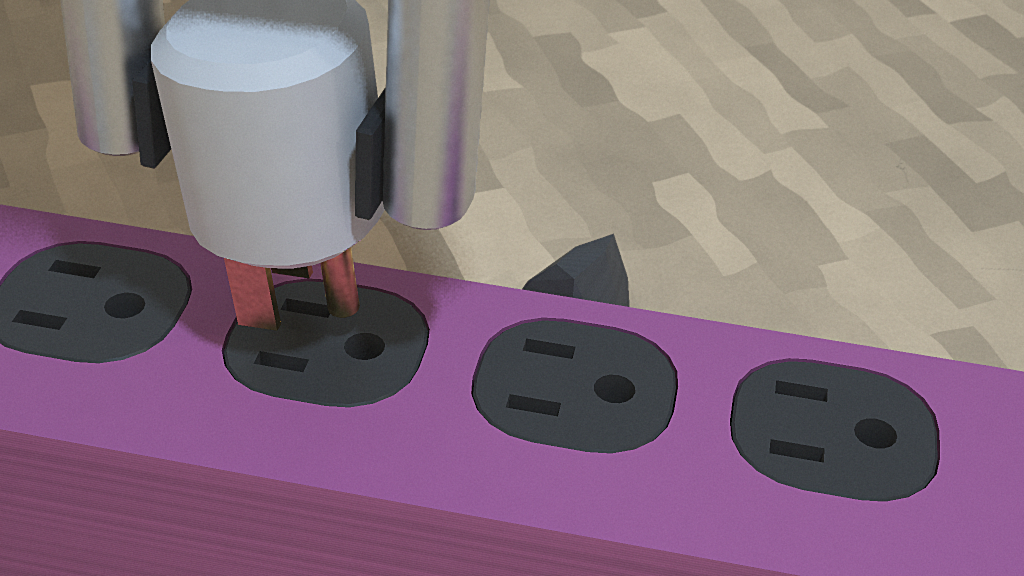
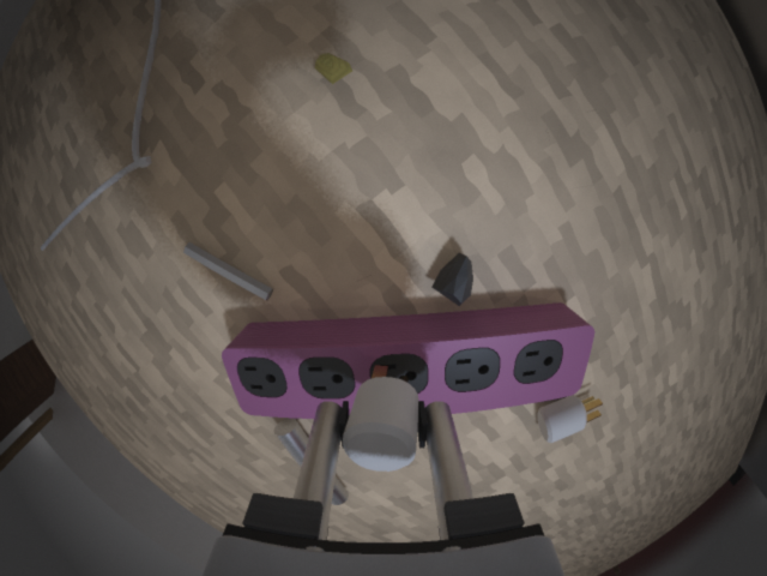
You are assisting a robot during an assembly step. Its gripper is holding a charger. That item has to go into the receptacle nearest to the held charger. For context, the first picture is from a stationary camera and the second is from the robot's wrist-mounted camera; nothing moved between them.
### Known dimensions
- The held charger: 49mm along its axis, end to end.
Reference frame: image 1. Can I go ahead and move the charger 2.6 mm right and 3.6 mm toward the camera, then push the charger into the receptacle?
No. Swing the charger's back end 5 degrees right, pivoting on its tip. Twist it 5 degrees counterclockwise, as seen from its back end. Then make that move, and slide it straight in.
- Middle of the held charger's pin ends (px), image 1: [308, 304]
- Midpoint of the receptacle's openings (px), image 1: [327, 339]
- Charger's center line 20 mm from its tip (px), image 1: [288, 196]
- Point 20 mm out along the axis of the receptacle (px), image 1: [322, 234]
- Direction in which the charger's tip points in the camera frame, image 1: [0.05, 0.78, 0.63]
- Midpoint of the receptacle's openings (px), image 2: [399, 376]
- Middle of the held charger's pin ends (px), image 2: [391, 377]
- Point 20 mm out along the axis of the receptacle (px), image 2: [399, 401]
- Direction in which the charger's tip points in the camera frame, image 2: [0.13, -0.34, 0.93]
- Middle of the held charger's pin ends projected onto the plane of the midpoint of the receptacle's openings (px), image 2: [392, 373]
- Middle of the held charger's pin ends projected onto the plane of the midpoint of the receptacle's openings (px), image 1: [309, 325]
